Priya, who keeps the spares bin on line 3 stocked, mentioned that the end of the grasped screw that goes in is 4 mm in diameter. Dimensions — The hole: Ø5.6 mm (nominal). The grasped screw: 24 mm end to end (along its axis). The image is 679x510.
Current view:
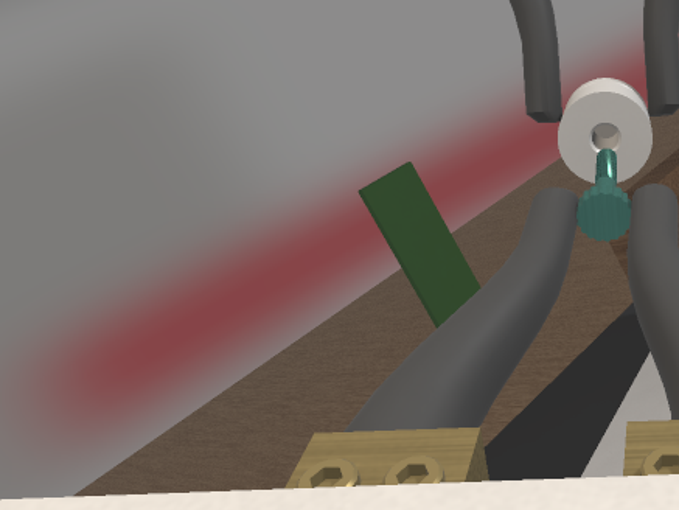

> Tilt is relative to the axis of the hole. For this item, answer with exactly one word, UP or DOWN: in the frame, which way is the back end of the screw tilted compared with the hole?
DOWN
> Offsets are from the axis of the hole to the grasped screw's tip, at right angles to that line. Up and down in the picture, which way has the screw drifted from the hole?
Down
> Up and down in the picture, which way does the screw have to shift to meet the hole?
Up
